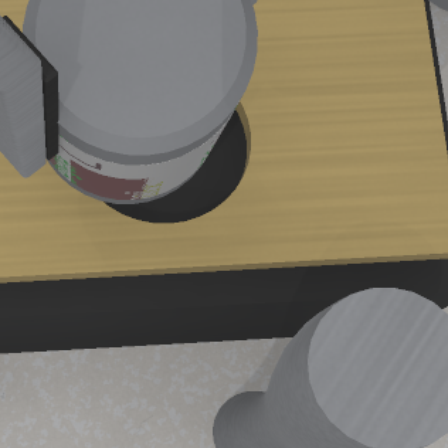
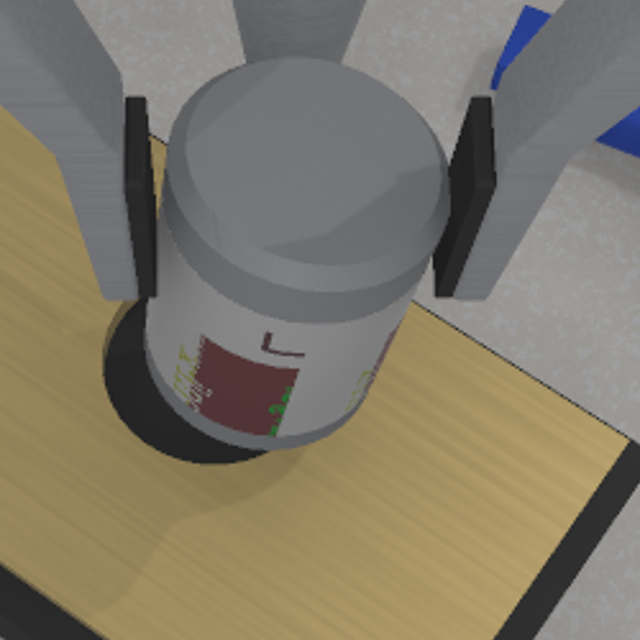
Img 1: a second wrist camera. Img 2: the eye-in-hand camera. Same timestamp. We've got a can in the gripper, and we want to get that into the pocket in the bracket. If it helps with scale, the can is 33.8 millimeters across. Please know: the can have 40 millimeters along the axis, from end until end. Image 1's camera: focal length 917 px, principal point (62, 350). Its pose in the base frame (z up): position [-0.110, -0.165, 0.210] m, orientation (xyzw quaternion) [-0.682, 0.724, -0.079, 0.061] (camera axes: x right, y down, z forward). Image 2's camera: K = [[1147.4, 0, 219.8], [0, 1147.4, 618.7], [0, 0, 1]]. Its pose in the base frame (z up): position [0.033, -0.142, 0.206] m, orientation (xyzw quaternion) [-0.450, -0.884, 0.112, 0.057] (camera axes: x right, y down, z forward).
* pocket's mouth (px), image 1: (161, 137)
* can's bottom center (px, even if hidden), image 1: (125, 115)
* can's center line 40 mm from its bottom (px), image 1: (140, 33)
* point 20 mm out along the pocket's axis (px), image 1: (175, 89)
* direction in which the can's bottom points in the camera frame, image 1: [0.01, 0.03, 1.00]
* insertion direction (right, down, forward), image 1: [-0.02, 0.20, 0.98]
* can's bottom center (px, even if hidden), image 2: (258, 355)
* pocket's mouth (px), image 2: (214, 359)
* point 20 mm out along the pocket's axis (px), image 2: (213, 292)
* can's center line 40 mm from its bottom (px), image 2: (314, 159)
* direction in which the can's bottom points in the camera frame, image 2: [-0.13, 0.35, 0.93]
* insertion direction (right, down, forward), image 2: [0.00, 0.25, 0.97]
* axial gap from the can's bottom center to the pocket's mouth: 11 mm
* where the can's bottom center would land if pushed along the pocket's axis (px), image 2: (256, 387)
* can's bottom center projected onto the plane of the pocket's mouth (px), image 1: (120, 139)
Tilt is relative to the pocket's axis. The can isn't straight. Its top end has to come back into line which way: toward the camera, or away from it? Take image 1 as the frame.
away
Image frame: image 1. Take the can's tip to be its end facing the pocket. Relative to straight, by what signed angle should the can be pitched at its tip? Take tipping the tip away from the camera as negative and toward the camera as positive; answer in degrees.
+9.7°
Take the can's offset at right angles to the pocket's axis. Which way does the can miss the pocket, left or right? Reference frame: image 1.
left
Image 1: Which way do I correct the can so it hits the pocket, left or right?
right
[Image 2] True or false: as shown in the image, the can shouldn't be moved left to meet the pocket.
False
